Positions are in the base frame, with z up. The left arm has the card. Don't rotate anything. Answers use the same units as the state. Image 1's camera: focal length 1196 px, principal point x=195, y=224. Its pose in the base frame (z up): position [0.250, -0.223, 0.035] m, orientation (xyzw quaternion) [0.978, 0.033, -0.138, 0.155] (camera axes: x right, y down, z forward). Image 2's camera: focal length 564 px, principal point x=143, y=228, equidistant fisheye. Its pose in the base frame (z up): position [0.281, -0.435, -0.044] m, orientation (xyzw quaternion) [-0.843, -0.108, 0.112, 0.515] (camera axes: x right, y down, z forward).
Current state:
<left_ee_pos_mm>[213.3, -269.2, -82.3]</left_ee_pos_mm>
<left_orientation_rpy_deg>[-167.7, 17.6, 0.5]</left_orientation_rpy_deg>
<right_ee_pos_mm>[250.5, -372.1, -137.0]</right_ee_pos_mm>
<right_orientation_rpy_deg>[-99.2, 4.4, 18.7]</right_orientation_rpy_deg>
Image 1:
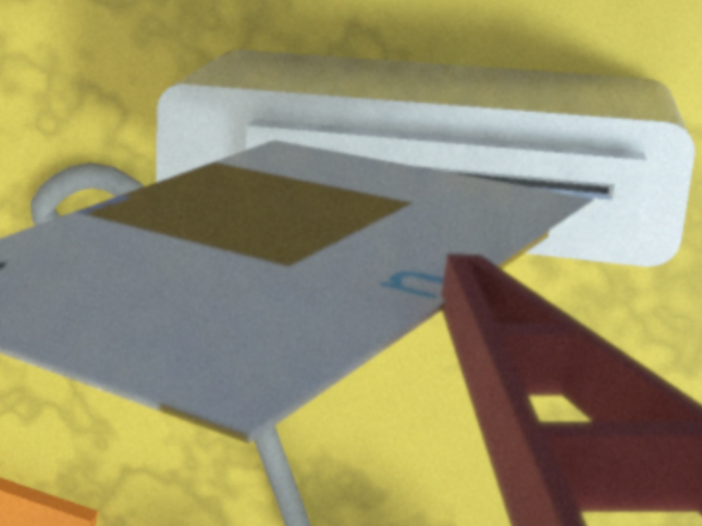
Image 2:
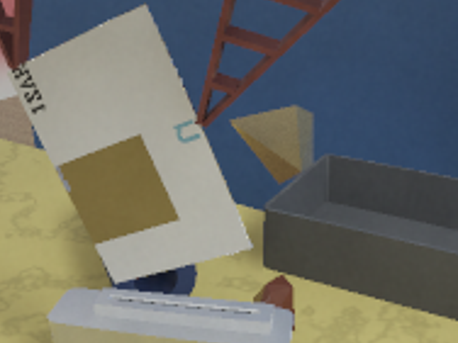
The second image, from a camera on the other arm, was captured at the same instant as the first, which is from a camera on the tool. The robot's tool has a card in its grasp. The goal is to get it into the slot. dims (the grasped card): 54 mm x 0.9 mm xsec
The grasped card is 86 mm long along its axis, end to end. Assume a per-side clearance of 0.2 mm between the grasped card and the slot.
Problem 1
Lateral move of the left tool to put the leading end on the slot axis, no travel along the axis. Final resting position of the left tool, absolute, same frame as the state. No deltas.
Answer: [214.5, -273.5, -82.3]

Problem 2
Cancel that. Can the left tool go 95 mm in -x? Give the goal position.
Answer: [118.3, -269.2, -82.3]
